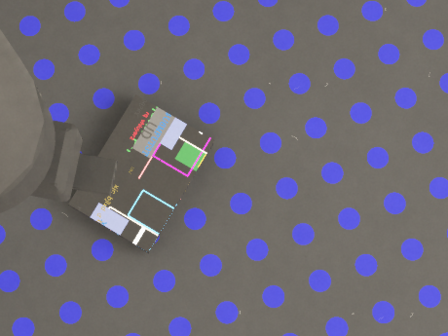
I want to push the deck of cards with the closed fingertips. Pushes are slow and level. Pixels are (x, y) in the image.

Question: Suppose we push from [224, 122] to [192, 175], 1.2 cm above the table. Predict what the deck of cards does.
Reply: It slides, and turns clockwise by about 20° (seen from above).

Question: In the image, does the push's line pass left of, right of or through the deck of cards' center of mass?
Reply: Right of it
